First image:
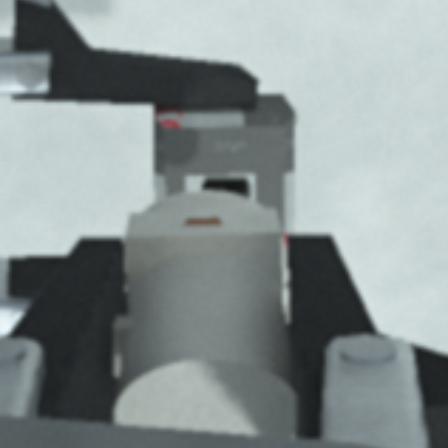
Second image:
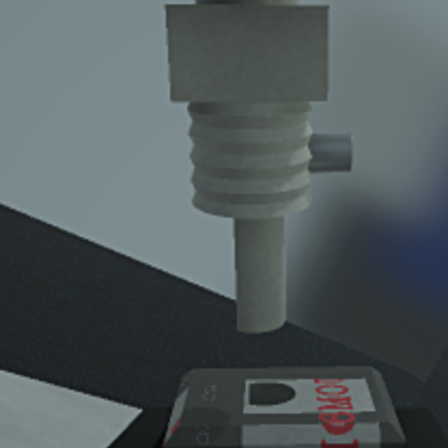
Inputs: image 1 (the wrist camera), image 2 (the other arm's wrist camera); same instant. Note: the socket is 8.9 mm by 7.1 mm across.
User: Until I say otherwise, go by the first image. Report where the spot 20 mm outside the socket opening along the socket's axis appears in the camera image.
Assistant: x=235, y=228

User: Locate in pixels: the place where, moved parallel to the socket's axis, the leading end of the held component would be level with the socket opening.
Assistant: x=199, y=185

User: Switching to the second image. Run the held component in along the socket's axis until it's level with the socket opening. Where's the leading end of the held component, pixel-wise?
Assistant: x=256, y=406

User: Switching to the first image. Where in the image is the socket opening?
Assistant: x=225, y=192

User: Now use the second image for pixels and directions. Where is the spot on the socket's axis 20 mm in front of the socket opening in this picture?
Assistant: x=263, y=261

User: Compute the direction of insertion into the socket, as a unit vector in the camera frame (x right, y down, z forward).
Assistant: [0.00, 0.95, 0.32]

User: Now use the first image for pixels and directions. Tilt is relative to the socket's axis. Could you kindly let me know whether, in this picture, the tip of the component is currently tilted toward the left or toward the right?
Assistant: The tip is tilted toward the right.

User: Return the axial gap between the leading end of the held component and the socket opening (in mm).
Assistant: 13 mm

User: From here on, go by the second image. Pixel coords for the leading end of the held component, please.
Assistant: x=255, y=322

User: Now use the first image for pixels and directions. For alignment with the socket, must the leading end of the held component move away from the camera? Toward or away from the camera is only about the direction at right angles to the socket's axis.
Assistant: yes

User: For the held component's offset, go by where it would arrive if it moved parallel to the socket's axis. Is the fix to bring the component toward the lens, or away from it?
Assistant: Away from the lens, 2 mm.

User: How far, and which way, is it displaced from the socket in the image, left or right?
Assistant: 4 mm left

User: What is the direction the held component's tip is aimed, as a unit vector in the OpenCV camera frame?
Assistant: [0.00, -0.22, 0.97]

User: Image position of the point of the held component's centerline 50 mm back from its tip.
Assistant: x=206, y=338

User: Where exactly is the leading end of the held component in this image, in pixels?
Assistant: x=203, y=207

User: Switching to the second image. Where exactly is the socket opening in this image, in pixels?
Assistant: x=265, y=393
